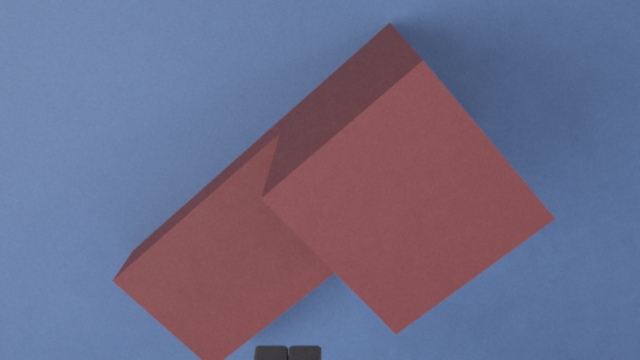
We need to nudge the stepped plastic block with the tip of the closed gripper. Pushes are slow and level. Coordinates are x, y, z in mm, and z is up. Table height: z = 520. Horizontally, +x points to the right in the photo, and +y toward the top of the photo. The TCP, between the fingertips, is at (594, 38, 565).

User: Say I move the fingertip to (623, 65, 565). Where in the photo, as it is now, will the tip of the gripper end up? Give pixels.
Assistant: (427, 249)

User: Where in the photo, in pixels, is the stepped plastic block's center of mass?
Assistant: (337, 189)

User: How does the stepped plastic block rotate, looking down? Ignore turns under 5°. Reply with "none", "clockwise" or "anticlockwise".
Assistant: anticlockwise

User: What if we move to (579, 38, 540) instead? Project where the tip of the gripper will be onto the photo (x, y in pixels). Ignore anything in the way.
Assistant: (240, 299)
